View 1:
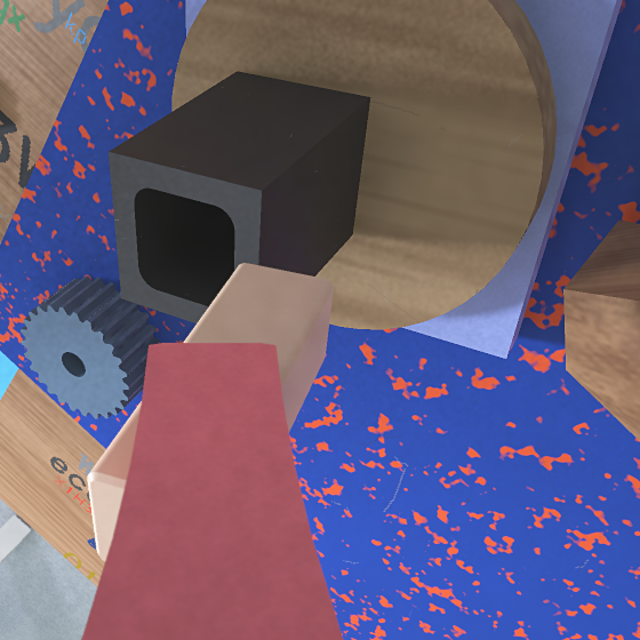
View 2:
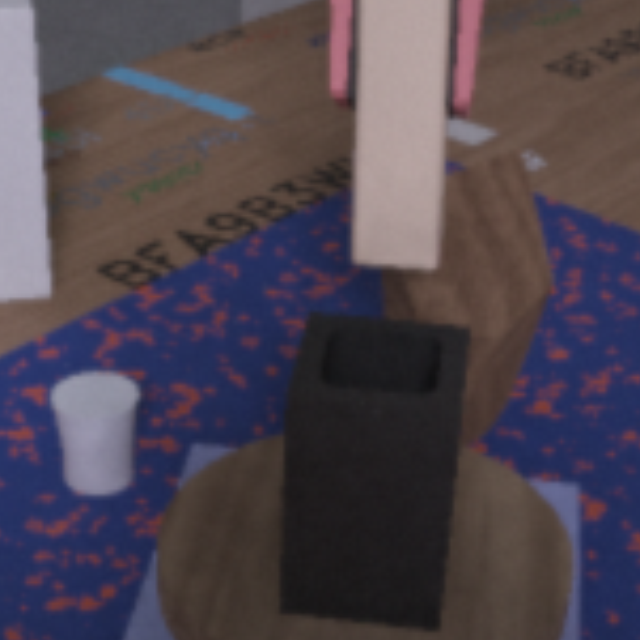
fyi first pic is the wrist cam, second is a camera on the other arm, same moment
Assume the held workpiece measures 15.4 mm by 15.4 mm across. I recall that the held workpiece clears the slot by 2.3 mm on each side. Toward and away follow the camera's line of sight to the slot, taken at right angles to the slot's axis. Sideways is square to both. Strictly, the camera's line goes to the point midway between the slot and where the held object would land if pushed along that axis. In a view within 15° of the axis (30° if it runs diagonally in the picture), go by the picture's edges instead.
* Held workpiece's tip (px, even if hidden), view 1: (283, 311)
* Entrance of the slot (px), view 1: (184, 250)
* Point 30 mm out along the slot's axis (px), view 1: (81, 337)
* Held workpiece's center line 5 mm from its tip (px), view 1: (273, 328)
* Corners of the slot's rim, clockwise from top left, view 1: (132, 183), (235, 210), (233, 314), (139, 284)
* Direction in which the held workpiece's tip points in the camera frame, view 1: [0.36, -0.62, 0.70]
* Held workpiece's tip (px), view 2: (397, 255)
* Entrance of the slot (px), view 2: (382, 360)
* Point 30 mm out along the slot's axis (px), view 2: (390, 199)
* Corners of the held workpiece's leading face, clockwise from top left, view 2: (362, 240), (437, 246), (433, 270), (354, 264)
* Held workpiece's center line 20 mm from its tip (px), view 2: (401, 147)
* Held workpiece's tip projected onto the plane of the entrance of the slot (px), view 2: (394, 295)
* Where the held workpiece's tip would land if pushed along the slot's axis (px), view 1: (305, 287)
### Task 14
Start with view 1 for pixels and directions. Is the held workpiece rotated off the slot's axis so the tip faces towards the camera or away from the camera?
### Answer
Away
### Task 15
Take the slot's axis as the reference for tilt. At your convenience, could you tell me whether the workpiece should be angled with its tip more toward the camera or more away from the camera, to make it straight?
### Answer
Toward
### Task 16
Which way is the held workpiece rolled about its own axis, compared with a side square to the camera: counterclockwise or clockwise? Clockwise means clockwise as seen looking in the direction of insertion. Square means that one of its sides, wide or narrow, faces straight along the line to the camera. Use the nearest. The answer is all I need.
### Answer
Counterclockwise
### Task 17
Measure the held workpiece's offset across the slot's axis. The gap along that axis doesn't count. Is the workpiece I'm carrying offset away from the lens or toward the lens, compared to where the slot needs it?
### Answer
It's offset toward the lens.
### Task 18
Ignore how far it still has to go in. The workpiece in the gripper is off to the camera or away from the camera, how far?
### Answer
To the camera, 14.1 mm.
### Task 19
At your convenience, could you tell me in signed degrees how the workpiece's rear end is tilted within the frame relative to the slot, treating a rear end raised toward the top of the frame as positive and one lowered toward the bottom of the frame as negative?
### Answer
-6°
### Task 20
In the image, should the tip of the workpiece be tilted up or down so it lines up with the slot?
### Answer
down
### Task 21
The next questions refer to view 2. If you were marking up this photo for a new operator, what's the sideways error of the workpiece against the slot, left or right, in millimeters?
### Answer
Right, 1.6 mm
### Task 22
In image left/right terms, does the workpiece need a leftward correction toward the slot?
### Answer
Yes
